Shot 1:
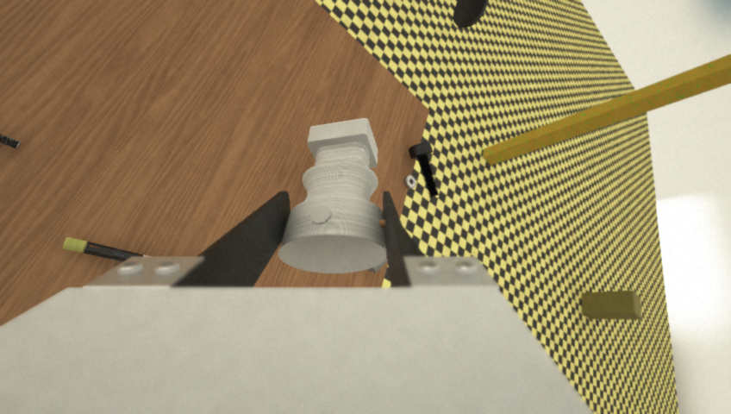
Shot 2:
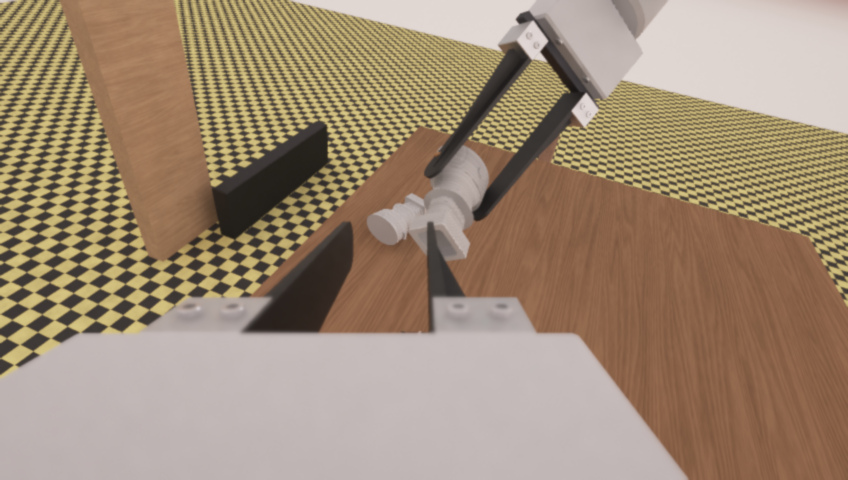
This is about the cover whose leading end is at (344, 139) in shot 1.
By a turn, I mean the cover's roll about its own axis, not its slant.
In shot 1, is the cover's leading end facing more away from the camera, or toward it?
Away

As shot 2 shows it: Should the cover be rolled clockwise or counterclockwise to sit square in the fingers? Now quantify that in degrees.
Counterclockwise, 14 degrees

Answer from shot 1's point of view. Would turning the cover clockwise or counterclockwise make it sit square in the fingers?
Clockwise

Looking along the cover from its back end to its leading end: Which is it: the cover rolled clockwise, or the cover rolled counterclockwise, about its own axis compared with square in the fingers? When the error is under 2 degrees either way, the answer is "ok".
Counterclockwise
